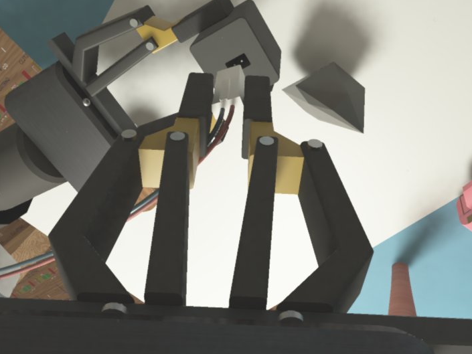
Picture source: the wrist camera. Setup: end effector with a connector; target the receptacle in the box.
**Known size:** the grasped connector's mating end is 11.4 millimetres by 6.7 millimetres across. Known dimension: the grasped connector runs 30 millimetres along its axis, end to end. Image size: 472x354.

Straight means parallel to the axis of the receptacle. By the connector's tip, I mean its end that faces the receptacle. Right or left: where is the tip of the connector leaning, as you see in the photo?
left
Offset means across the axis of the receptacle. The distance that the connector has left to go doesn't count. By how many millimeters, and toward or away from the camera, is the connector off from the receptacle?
1 mm toward the camera.
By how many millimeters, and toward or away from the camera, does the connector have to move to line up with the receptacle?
1 mm away from the camera.
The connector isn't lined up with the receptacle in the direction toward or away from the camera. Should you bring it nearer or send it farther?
Farther
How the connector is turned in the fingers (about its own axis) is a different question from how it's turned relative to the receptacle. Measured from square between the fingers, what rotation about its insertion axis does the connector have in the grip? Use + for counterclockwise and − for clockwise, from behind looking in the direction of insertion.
22°
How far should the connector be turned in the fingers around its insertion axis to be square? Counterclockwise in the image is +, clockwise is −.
-22°
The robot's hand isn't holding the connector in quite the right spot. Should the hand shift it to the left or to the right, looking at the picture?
It should shift it to the right.
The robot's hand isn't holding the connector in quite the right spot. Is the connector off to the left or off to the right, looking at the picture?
It's off to the left.
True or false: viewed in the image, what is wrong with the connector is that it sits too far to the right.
False
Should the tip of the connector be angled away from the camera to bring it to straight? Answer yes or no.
yes
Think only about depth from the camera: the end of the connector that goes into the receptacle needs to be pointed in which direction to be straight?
Away from the camera
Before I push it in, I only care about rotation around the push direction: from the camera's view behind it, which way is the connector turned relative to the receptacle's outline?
Clockwise
